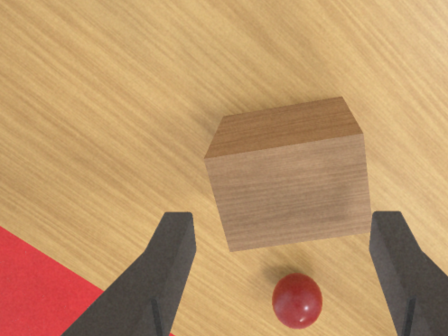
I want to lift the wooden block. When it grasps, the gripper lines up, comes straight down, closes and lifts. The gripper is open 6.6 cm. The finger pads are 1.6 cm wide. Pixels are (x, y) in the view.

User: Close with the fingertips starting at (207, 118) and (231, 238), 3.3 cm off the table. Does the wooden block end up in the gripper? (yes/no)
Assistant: yes
